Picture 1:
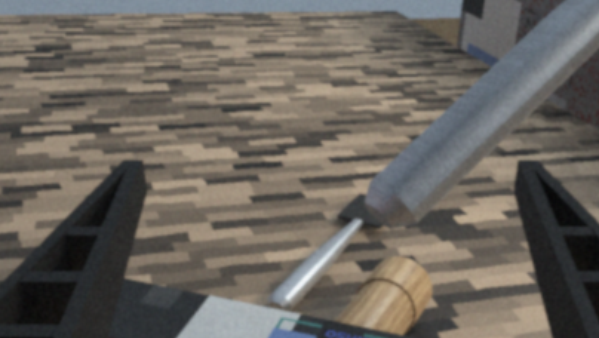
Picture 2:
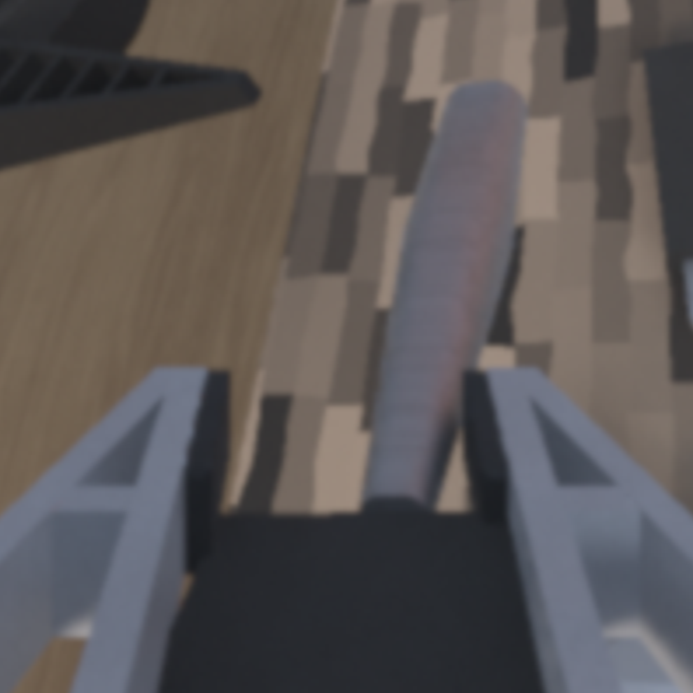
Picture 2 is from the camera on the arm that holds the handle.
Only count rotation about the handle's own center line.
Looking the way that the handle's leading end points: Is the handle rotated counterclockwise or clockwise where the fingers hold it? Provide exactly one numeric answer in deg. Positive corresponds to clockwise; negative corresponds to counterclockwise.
-7
